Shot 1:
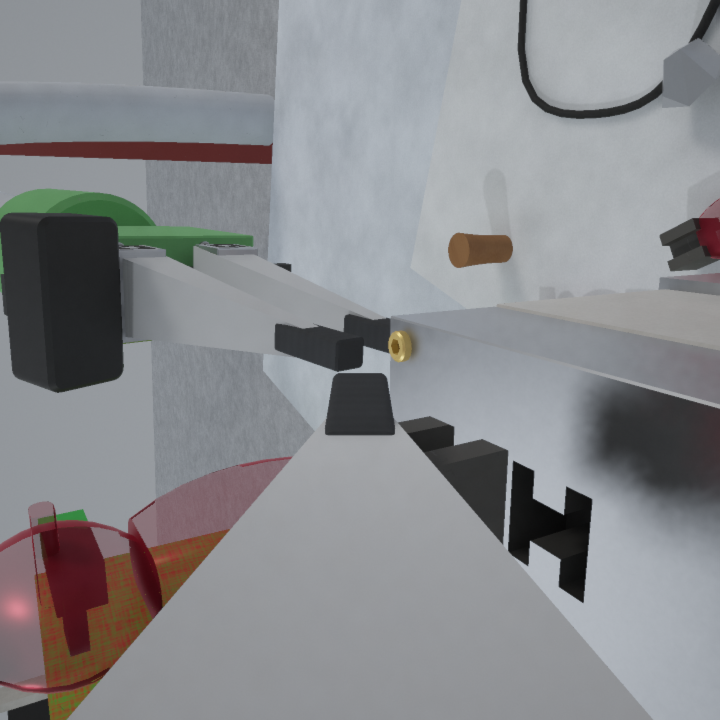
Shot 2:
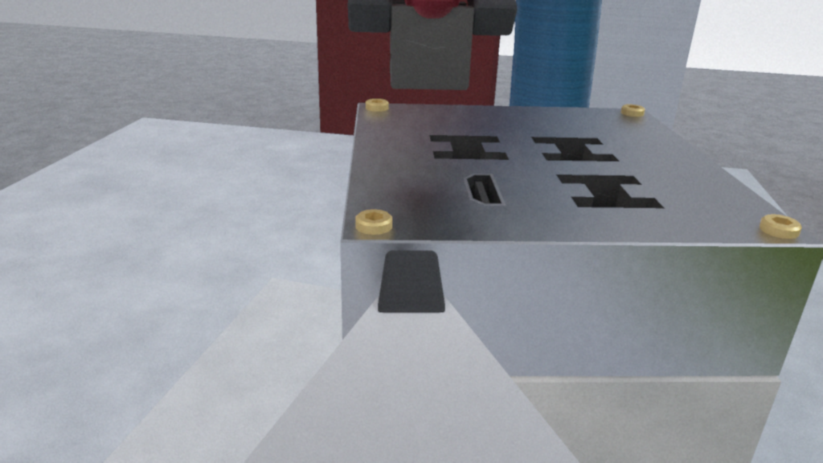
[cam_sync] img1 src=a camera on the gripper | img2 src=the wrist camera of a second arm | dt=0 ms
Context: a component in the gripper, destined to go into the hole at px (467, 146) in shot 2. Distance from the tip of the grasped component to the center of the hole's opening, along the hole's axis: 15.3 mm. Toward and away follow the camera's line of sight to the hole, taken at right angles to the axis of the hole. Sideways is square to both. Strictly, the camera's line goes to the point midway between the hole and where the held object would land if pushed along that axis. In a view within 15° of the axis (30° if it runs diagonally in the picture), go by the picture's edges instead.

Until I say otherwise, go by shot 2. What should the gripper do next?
Swing the component's back end 2° towards the camera, pivoting on its tip. Shift the component 10.1 mm right and 2.1 mm away from the camera. Then guide it straight in.
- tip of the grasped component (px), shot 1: [467, 484]
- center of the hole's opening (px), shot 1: [546, 528]
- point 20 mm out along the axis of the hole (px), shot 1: [442, 560]
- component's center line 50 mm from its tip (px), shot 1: [102, 583]
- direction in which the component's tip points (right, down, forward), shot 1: [0.86, -0.11, 0.50]
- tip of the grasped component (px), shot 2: [427, 82]
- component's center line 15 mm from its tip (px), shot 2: [429, 11]
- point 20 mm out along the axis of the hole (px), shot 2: [473, 60]
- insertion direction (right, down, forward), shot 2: [-0.03, 0.89, 0.45]
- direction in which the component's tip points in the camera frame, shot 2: [-0.03, 0.91, 0.41]
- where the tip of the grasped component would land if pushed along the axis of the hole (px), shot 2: [424, 147]
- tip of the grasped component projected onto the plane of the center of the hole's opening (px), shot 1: [546, 465]

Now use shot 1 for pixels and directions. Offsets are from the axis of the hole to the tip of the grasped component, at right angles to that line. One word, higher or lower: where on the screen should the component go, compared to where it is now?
lower

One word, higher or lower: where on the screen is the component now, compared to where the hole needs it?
higher

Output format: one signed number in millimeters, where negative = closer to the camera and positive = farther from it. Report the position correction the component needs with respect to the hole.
4.7

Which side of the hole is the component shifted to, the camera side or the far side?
The camera side, 4.7 mm.
